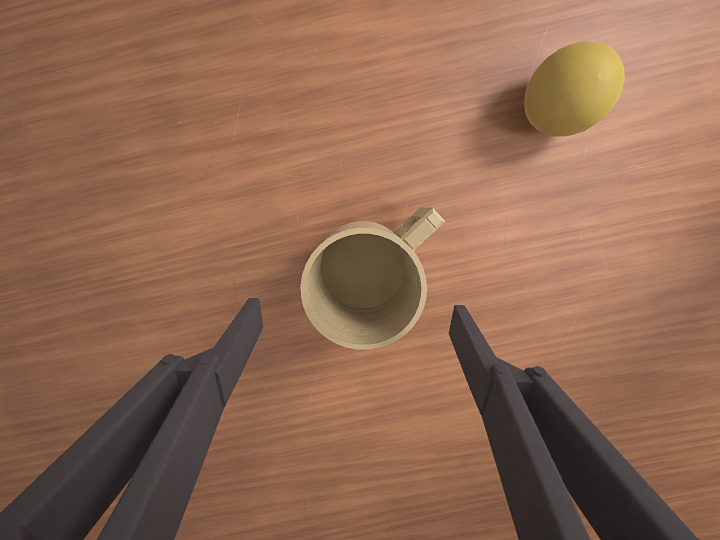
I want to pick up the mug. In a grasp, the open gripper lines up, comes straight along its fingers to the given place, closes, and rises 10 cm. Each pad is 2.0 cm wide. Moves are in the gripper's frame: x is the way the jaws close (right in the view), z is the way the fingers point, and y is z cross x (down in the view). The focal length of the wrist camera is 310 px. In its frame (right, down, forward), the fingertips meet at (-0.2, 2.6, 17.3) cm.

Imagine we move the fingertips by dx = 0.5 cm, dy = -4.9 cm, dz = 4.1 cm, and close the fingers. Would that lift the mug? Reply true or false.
false

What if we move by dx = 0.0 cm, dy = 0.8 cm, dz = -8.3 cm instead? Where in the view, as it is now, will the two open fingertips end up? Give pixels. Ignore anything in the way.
(190, 477) and (510, 487)

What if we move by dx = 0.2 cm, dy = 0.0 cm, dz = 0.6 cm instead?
(268, 307) and (452, 314)

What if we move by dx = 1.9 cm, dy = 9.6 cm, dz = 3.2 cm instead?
(310, 391) and (444, 395)

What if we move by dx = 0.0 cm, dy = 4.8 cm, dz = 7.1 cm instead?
(292, 311) and (420, 316)

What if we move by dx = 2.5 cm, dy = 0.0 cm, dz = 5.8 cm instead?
(319, 268) and (465, 273)

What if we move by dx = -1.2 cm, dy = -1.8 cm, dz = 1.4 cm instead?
(243, 272) and (428, 278)

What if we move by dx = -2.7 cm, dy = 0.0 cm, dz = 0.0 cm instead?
(213, 311) and (403, 318)

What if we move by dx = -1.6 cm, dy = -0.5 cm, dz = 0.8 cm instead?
(236, 296) and (420, 303)
